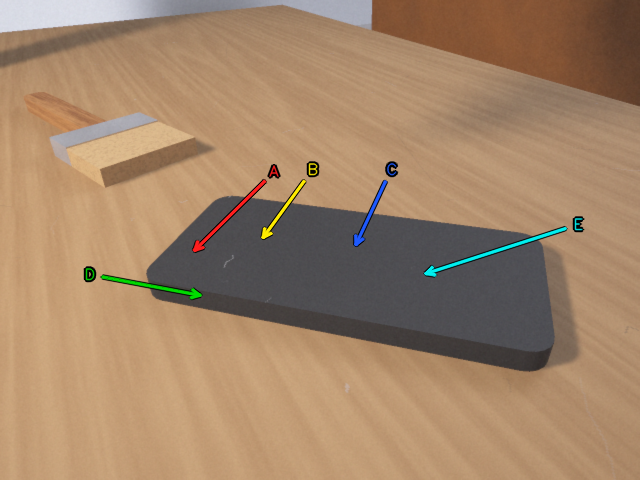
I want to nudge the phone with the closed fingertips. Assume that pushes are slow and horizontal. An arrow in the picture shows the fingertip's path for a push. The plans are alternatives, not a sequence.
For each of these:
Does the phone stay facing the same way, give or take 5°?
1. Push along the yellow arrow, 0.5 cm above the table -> No
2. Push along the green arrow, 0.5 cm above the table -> No
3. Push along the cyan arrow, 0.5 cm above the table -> No
